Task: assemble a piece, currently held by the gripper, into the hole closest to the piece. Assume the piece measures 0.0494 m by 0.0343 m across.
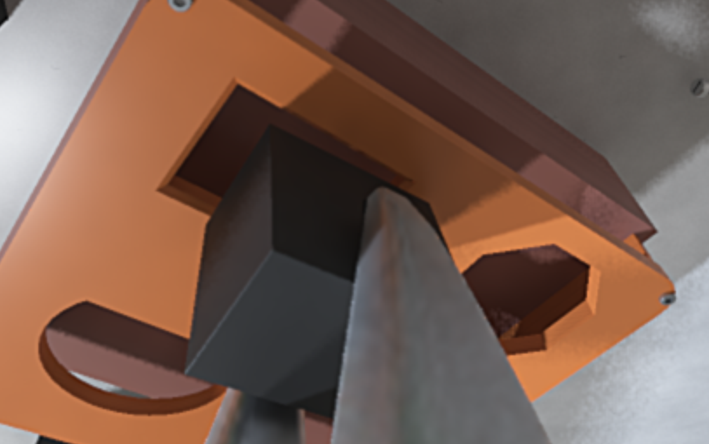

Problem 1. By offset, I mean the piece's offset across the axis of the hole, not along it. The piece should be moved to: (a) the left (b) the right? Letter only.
a
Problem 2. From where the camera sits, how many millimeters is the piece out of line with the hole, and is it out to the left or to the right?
8.7 mm, to the right
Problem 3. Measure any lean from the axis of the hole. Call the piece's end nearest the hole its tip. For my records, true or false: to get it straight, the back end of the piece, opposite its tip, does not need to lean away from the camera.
False
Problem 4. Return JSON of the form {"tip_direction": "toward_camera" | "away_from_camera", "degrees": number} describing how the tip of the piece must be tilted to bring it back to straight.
{"tip_direction": "toward_camera", "degrees": 5}
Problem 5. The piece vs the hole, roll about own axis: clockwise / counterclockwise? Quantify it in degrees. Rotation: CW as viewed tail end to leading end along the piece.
Counterclockwise, 3 deg
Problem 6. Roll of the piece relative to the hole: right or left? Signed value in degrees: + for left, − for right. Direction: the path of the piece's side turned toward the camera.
3
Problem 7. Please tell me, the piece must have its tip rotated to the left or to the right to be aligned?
To the right.
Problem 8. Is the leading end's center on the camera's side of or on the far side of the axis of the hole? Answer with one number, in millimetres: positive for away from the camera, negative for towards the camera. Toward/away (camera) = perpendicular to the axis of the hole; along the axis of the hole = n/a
6.0
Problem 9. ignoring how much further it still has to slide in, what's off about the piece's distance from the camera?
it's too far
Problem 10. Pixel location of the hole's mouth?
(287, 186)
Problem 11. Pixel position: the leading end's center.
(319, 213)
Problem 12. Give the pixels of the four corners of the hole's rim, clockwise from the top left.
(237, 87), (405, 184), (327, 265), (165, 188)
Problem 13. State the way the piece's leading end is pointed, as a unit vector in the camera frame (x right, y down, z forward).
[-0.13, -0.50, 0.86]
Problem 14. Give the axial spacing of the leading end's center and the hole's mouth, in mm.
3.8 mm
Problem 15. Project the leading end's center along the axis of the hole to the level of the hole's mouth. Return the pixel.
(319, 204)
